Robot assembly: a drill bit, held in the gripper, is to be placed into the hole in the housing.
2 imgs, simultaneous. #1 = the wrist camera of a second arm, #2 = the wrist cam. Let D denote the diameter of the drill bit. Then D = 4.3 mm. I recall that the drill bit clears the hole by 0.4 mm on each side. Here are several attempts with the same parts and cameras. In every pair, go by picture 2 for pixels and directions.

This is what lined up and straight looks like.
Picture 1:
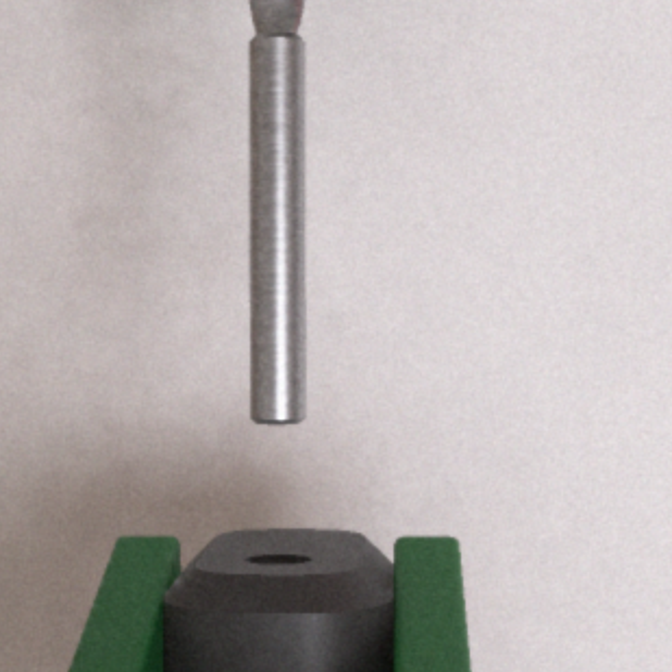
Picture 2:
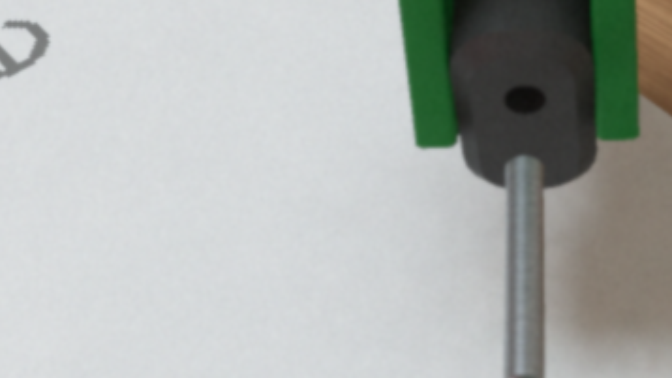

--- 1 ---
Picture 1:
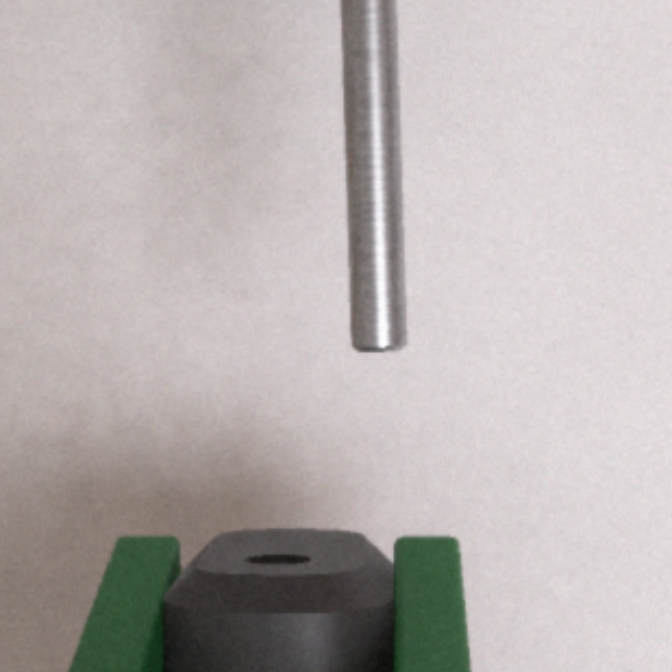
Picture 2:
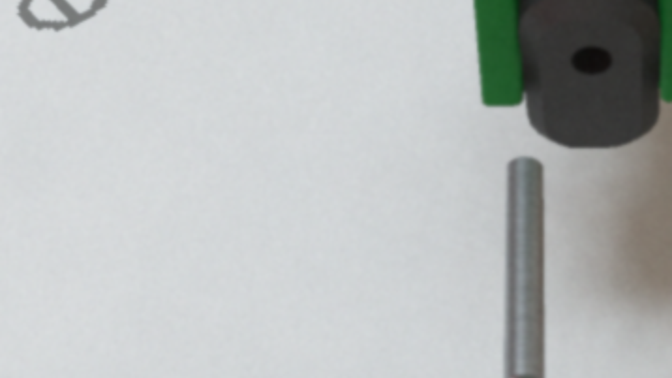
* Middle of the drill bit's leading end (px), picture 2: (524,165)
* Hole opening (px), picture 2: (591,60)
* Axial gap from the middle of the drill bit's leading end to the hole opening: 16 mm
